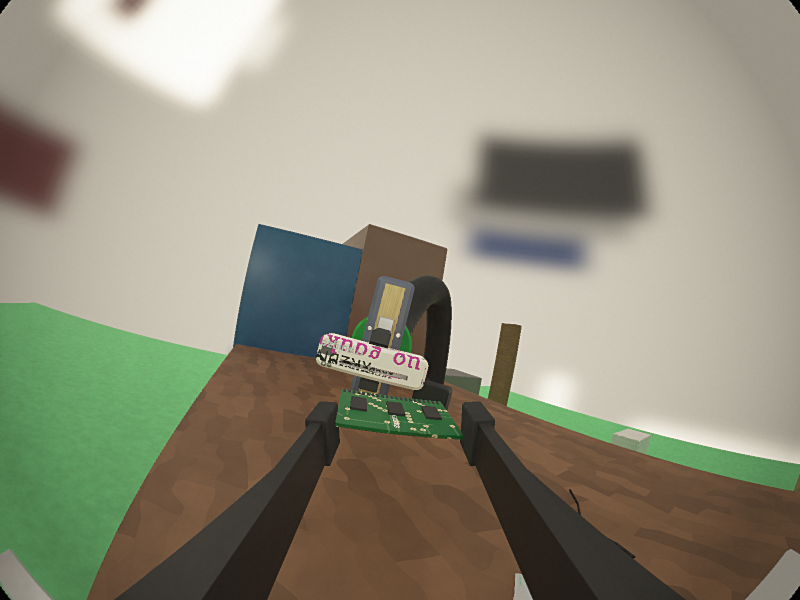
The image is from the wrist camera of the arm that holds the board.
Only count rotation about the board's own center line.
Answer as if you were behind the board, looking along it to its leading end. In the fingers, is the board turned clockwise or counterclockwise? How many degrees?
Clockwise, 10.3 deg
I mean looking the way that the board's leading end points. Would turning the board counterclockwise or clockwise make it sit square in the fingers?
Counterclockwise
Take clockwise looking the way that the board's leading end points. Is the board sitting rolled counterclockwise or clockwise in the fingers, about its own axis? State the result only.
Clockwise
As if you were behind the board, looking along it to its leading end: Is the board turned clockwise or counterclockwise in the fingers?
Clockwise
